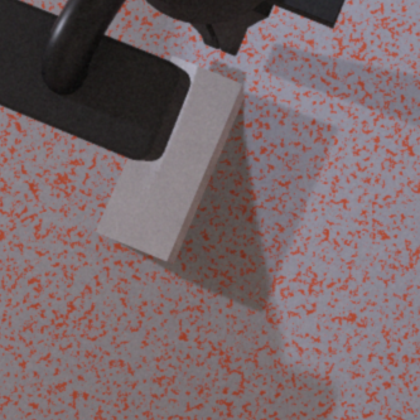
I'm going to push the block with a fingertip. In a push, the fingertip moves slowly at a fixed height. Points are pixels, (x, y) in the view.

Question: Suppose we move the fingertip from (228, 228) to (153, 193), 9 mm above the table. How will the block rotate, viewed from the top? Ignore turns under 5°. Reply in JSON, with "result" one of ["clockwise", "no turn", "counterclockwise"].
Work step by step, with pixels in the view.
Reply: In the view, it goes mostly left.
The center of mass is at (173, 161).
The push's line passes below the center of mass.
Pushing left, below the center of mass, turns it clockwise.
Answer: {"result": "clockwise"}
